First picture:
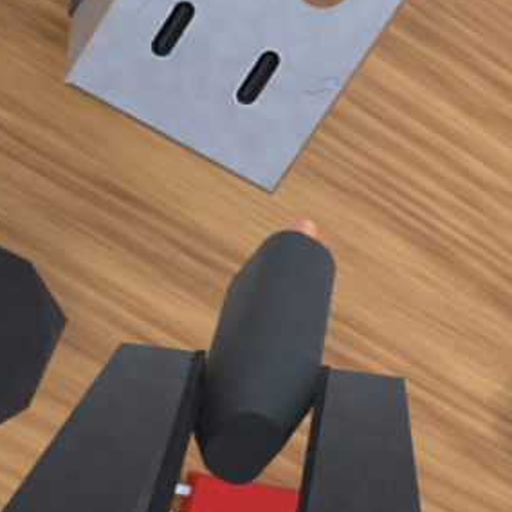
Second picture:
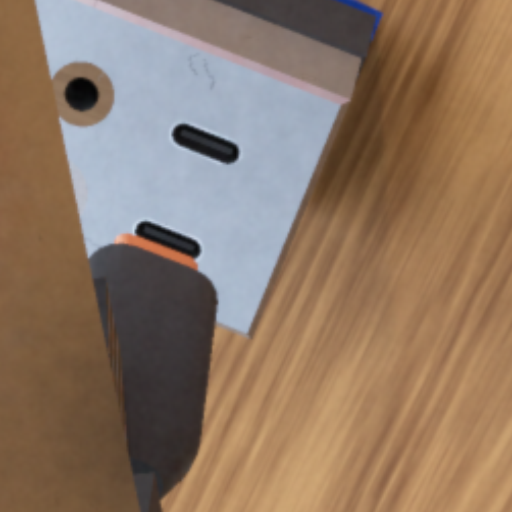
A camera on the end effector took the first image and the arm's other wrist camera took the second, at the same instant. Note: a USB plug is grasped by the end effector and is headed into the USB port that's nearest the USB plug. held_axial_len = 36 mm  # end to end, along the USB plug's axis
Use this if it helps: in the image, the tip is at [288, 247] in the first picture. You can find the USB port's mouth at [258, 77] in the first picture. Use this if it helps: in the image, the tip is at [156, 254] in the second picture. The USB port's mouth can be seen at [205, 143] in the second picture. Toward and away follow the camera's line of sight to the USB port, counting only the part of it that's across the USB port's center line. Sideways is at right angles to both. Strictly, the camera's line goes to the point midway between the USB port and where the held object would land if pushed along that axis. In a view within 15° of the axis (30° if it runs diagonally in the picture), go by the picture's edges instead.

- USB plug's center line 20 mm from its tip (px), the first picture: [266, 347]
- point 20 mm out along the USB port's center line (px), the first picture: [270, 134]
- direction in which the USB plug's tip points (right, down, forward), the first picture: [0.07, -0.43, 0.90]
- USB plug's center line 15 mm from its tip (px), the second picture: [139, 336]
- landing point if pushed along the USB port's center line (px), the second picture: [220, 143]
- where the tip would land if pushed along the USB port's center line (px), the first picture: [256, 90]
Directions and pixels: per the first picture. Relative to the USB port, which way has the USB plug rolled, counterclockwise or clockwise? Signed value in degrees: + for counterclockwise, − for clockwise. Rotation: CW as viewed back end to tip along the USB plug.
-3
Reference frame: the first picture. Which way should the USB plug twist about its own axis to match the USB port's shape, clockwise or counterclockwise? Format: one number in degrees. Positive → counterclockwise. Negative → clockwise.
3
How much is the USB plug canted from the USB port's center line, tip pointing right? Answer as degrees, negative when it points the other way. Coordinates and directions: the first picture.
12
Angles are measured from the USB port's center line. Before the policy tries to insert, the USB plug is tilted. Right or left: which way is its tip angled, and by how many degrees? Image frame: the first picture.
Right, 12 degrees
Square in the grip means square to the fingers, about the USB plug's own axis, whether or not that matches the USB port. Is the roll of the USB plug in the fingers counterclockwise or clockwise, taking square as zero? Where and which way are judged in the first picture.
clockwise
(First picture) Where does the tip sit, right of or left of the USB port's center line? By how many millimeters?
0.6 mm left
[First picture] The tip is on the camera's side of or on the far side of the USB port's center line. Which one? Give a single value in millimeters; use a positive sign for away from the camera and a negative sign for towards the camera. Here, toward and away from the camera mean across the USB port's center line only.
1.8
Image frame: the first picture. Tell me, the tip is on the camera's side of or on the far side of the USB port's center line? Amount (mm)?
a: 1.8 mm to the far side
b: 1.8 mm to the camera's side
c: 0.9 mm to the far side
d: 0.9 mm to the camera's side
a
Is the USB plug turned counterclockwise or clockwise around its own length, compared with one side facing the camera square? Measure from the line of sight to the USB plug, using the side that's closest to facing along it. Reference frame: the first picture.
clockwise
